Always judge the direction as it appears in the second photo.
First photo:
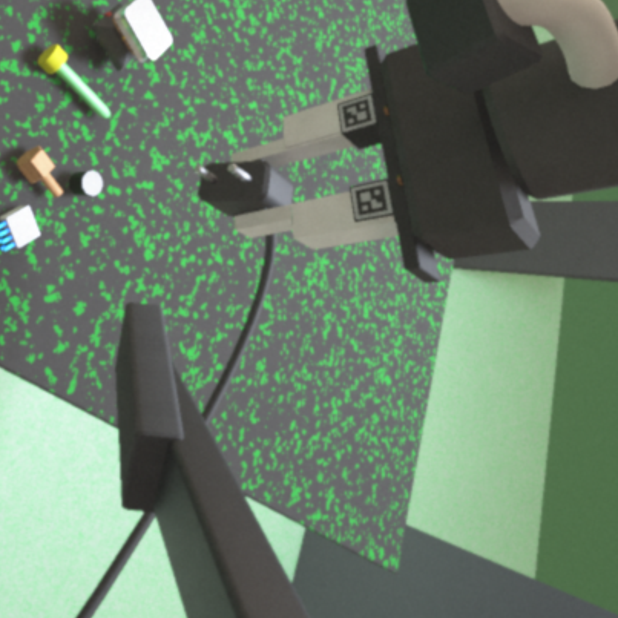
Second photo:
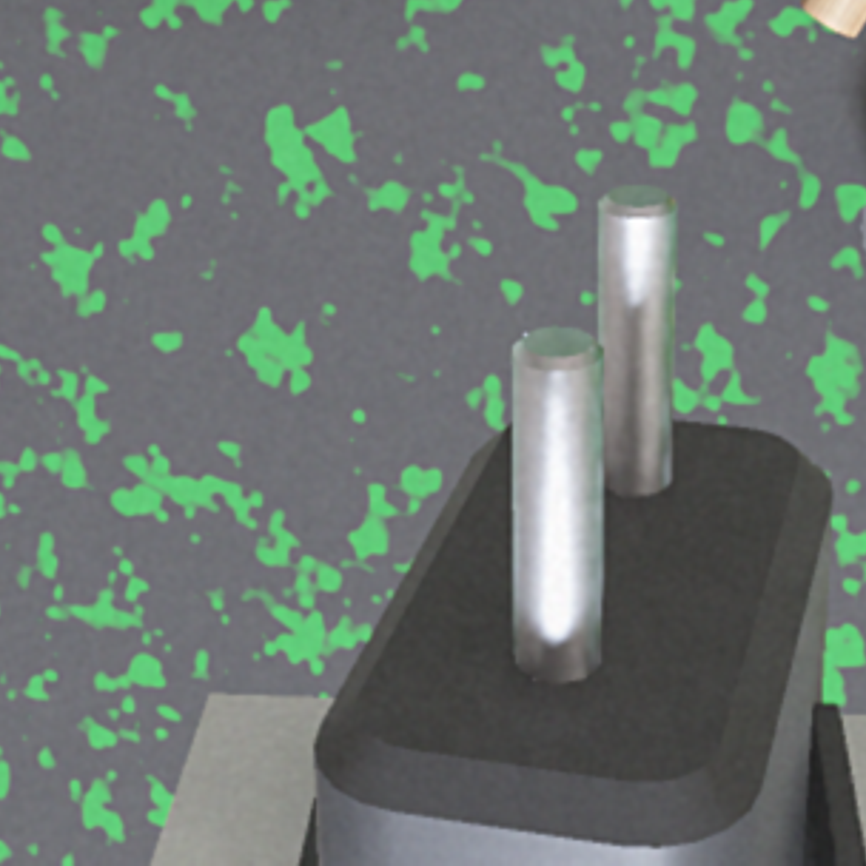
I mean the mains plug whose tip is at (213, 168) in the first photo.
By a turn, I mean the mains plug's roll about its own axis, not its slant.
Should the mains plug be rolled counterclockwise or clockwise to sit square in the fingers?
counterclockwise

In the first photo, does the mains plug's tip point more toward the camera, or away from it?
toward

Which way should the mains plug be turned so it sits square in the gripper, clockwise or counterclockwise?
counterclockwise
